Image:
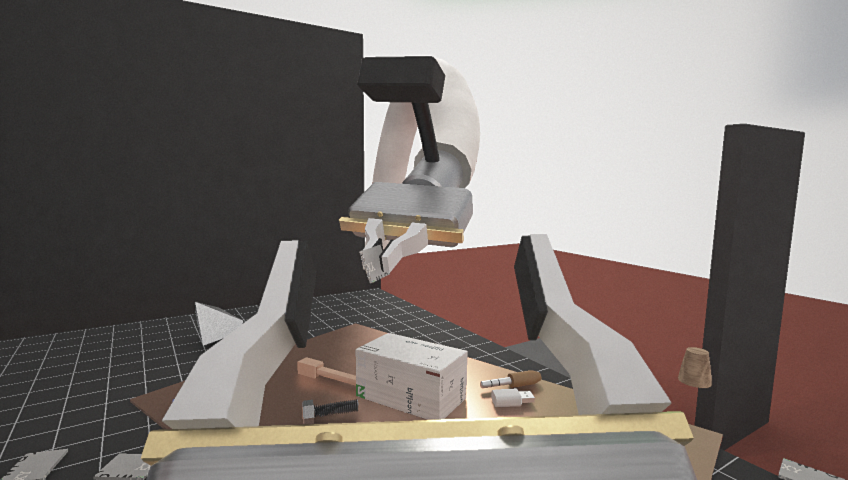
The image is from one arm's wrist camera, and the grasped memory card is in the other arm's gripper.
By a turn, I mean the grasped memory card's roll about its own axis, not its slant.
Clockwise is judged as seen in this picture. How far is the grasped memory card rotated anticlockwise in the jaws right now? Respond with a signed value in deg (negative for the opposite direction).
23
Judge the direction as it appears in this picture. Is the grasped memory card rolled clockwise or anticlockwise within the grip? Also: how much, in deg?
anticlockwise, 23°
